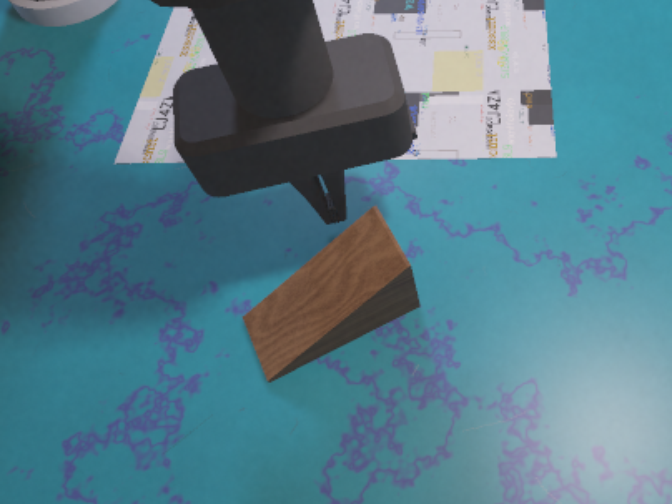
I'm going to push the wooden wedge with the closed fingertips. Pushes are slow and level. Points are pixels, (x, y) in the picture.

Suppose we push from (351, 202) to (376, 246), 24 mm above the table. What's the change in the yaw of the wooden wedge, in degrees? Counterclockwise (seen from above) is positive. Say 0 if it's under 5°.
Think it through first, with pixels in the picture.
In the picture, it goes mostly down.
The center of mass is at (348, 289). Projected to the push's height, it's at (345, 283).
The push's line passes right of the center of mass.
Pushing down, right of the center of mass, turns it clockwise.
Answer: -17
